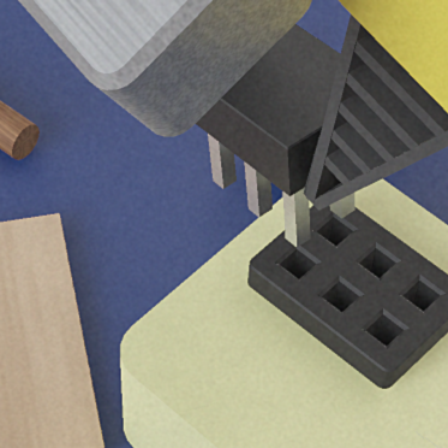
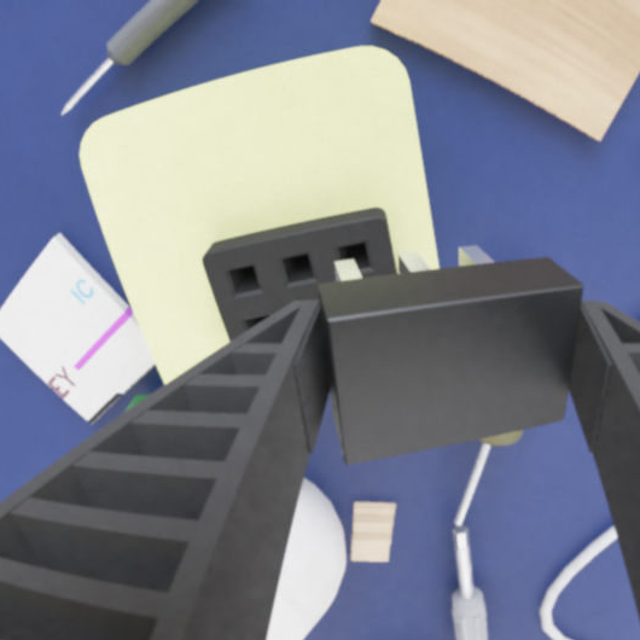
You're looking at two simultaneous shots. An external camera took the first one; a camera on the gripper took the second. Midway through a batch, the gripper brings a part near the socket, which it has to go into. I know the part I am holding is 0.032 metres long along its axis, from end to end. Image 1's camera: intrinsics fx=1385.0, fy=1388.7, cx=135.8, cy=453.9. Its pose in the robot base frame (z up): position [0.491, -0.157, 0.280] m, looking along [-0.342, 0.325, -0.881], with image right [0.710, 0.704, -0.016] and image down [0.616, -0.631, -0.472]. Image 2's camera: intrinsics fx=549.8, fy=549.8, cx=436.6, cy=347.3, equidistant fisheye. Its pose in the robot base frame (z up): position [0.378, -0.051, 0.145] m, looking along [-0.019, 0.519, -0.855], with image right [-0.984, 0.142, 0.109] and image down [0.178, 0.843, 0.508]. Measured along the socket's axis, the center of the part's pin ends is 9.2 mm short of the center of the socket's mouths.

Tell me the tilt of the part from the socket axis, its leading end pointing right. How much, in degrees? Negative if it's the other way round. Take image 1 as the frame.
8

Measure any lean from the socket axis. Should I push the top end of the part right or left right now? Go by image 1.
Right

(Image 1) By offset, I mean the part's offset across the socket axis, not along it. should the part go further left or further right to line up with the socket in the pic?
further right

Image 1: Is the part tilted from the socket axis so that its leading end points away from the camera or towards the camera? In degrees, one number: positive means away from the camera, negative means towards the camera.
-7

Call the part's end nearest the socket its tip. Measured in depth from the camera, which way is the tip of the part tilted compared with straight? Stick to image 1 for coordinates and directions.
Toward the camera

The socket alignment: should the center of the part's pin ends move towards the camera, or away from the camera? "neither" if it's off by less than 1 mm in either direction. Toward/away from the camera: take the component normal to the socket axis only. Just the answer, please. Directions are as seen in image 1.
towards

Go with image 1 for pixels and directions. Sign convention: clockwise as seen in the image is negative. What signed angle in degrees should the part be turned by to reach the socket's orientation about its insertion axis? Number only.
8
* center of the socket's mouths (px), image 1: [359, 277]
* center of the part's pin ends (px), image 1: [282, 195]
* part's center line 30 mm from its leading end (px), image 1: [275, 79]
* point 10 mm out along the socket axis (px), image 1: [365, 249]
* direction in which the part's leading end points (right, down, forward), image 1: [0.13, 0.60, 0.79]
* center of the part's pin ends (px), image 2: [408, 290]
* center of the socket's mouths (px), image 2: [304, 295]
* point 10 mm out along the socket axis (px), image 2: [299, 317]
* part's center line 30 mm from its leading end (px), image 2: [459, 371]
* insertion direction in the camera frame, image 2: [-0.11, -0.51, 0.85]
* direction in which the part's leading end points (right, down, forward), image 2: [-0.29, -0.49, 0.82]
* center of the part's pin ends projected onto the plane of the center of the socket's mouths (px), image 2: [405, 272]
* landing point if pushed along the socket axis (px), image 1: [279, 222]

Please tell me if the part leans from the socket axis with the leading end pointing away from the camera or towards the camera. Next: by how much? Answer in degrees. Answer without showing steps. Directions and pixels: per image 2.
away, 1°
